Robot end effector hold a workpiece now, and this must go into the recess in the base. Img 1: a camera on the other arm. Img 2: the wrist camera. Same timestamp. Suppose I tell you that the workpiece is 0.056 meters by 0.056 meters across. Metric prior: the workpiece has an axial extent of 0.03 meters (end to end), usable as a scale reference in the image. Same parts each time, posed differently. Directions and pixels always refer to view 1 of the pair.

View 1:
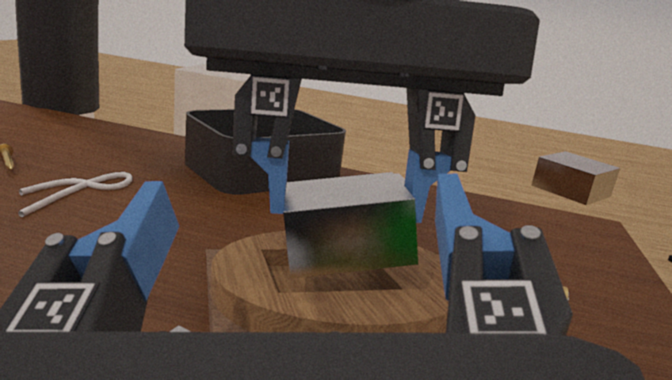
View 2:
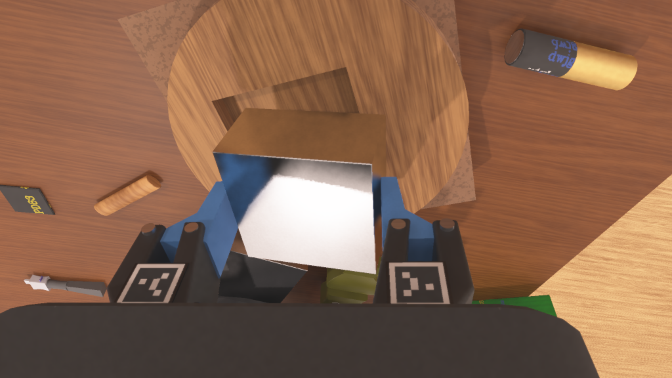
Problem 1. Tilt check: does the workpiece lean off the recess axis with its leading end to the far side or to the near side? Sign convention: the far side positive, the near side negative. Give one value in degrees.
3
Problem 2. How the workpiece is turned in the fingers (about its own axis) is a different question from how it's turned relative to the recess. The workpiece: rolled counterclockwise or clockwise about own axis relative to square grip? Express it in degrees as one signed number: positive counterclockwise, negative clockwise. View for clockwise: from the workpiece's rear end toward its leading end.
0
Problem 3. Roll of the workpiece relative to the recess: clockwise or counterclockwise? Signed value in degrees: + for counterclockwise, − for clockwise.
-12
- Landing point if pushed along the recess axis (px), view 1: (347, 272)
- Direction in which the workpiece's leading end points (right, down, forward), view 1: [0.09, 0.97, 0.24]

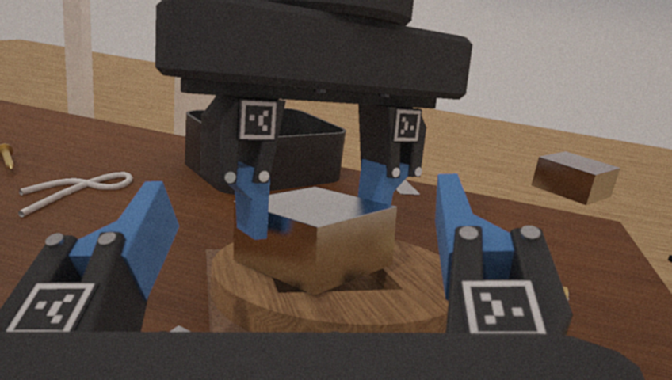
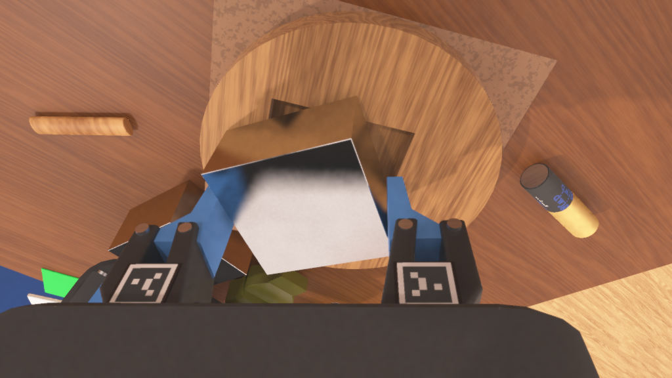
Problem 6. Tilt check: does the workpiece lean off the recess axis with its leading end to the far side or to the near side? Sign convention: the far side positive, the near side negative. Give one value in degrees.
1
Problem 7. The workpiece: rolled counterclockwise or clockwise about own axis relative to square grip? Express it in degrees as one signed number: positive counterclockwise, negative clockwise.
14
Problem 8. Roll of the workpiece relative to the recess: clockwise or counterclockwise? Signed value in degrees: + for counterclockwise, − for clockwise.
33
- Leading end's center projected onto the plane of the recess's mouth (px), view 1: (313, 266)
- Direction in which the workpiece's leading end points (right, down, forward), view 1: [-0.05, 0.98, 0.21]

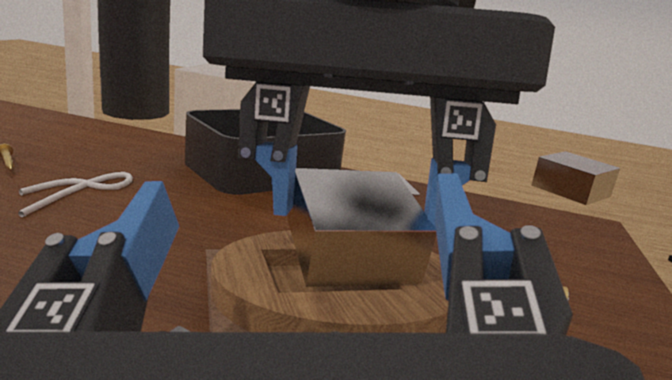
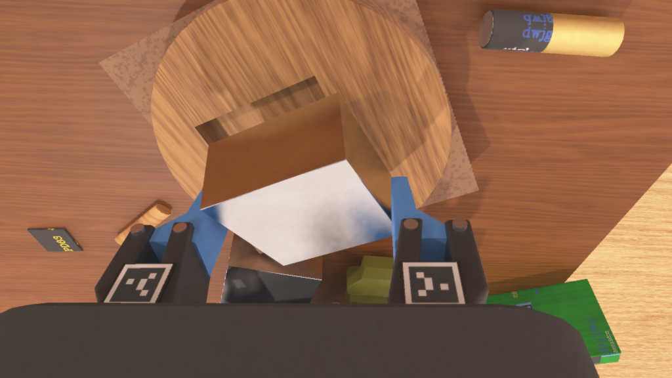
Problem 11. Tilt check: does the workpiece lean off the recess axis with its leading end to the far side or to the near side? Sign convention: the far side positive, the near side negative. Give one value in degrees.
17
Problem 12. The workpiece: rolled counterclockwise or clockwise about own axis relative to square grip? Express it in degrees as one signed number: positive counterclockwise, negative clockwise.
20
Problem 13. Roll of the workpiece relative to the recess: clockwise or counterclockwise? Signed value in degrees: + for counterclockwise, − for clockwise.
0
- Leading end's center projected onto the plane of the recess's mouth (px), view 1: (348, 267)
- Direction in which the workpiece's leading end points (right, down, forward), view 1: [-0.16, 0.87, 0.47]
